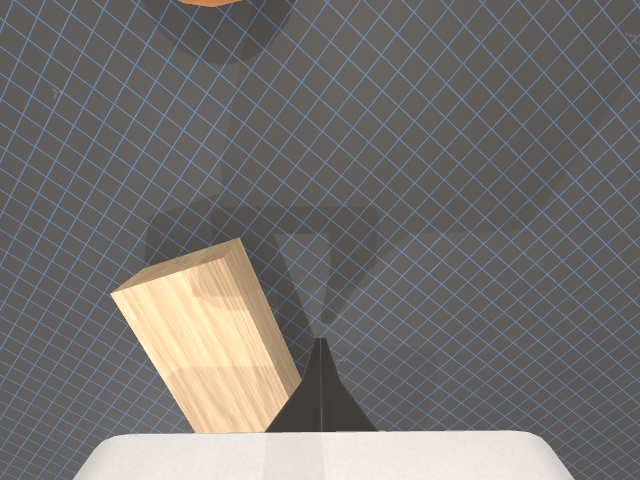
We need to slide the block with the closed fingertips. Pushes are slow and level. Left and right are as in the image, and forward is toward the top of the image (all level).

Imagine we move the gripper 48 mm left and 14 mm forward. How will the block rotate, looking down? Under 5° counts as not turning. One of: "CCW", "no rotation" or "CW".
CCW

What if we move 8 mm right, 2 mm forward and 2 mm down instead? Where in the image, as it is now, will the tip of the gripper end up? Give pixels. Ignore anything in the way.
(336, 335)

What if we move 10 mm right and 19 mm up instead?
(343, 369)
